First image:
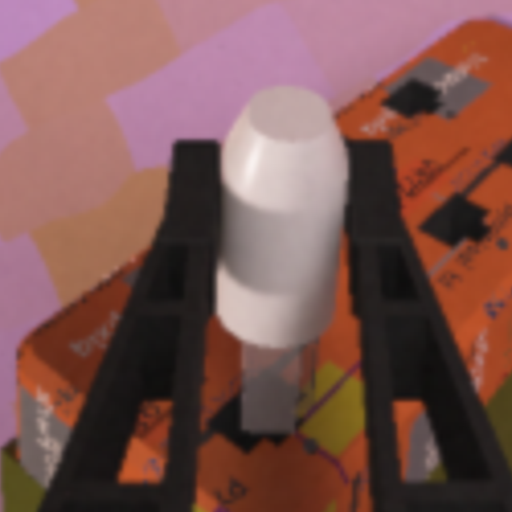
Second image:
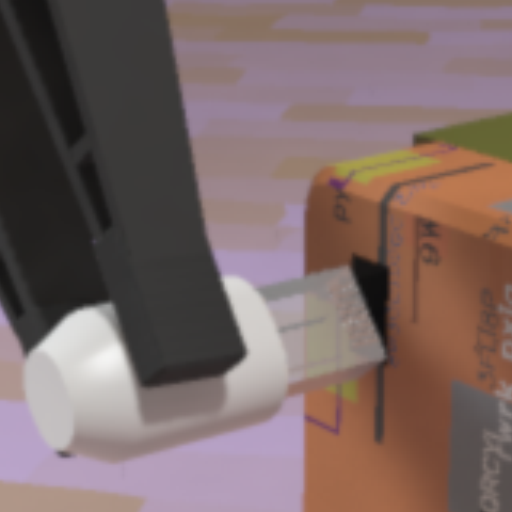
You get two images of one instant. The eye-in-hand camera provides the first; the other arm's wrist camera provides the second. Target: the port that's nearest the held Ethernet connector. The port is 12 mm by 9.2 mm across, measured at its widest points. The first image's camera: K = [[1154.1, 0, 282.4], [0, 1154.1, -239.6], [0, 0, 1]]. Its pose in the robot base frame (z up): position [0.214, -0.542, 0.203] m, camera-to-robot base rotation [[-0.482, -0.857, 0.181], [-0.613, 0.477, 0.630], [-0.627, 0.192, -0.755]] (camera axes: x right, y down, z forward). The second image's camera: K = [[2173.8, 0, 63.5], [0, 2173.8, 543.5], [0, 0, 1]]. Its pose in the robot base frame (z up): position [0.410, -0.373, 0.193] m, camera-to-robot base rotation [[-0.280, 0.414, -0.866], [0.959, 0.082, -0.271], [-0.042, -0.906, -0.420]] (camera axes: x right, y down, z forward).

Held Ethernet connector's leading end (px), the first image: [268, 394]
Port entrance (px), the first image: [256, 408]
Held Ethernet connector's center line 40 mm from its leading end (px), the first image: [288, 121]
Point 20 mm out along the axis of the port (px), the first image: [264, 277]
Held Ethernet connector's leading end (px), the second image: [354, 322]
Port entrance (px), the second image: [369, 309]
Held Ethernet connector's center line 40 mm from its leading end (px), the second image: [56, 397]
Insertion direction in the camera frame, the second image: [0.85, -0.25, 0.46]
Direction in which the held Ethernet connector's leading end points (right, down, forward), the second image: [0.86, -0.25, 0.45]
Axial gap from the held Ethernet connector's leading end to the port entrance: 1.7 mm
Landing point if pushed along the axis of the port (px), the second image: [365, 319]
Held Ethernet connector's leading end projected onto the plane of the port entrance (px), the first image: [267, 404]

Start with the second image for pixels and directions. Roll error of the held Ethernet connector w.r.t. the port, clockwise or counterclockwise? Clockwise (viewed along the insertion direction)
Counterclockwise

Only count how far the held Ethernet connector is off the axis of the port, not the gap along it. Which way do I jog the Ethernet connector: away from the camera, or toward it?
toward

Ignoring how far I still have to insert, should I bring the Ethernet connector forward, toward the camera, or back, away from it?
I should bring it forward.
